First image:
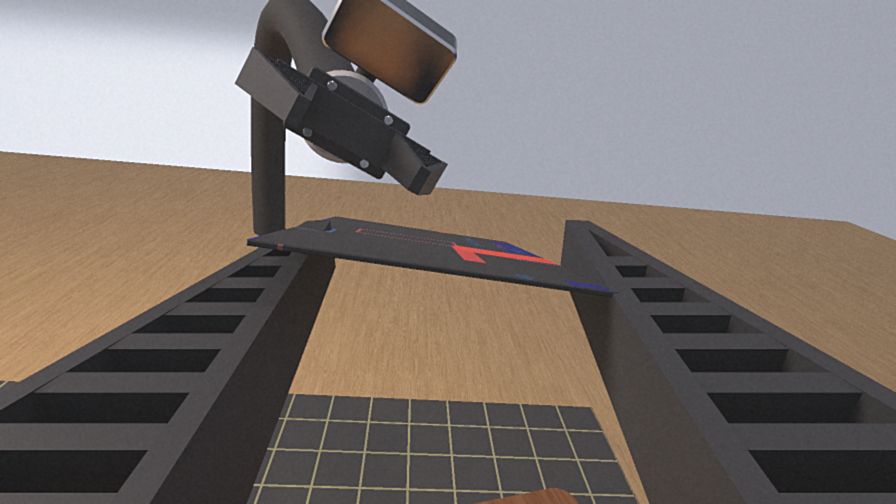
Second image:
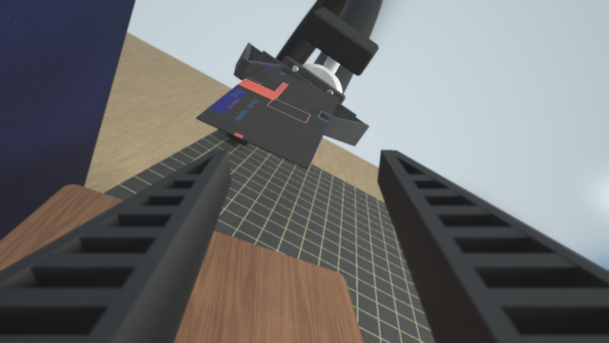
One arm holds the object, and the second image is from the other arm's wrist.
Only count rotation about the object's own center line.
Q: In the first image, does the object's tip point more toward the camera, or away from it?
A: away
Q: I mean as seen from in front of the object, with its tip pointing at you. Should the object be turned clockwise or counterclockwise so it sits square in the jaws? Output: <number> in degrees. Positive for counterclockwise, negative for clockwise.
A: -9
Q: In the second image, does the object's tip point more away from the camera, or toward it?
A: toward
